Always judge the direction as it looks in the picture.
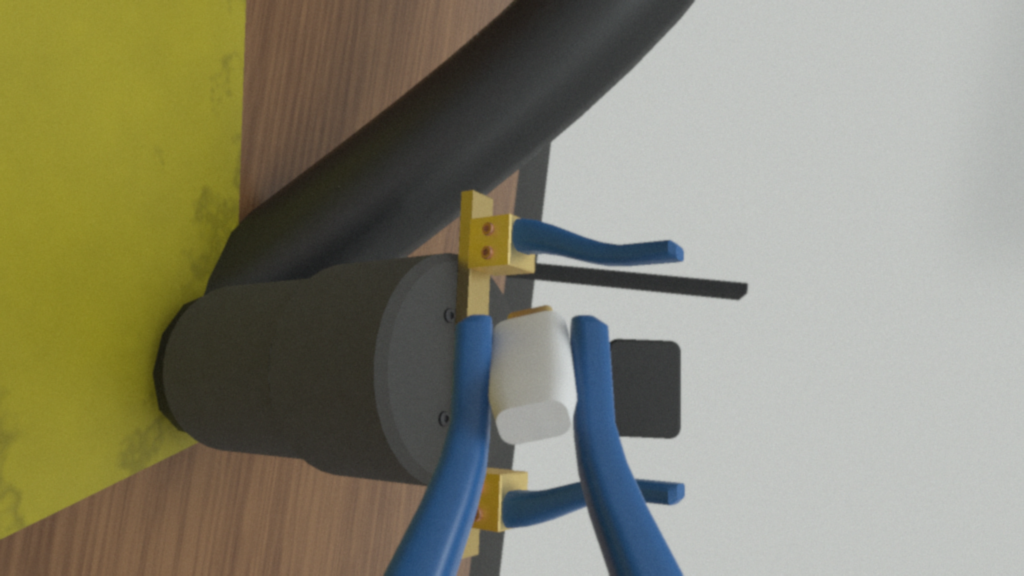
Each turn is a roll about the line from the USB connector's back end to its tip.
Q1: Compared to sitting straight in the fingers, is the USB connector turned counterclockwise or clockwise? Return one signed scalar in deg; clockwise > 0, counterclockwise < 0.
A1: -15
